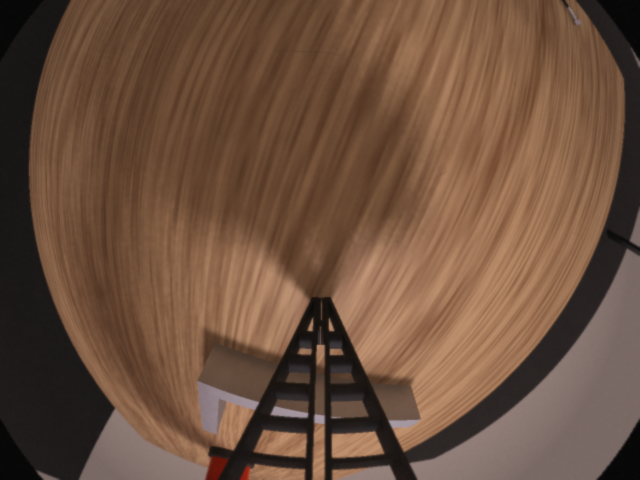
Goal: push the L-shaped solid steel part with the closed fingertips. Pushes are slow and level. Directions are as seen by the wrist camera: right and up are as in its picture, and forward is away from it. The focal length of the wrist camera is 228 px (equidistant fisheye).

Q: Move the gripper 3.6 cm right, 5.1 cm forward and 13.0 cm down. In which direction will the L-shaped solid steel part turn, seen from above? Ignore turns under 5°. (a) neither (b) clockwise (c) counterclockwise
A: b

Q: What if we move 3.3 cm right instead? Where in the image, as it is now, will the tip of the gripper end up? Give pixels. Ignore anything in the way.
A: (383, 302)
